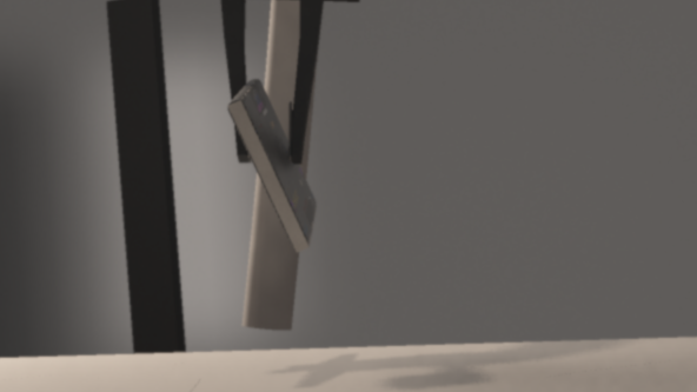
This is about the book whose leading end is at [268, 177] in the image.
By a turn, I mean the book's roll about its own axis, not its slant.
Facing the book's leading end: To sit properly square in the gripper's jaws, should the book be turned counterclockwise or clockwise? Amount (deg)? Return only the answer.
clockwise, 24°
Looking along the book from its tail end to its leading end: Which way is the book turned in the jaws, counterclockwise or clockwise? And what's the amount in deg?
clockwise, 24°
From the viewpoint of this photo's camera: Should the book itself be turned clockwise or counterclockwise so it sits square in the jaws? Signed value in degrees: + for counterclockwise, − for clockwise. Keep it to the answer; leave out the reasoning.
-24
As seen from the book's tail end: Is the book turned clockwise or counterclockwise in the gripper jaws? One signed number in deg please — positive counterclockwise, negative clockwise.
-24
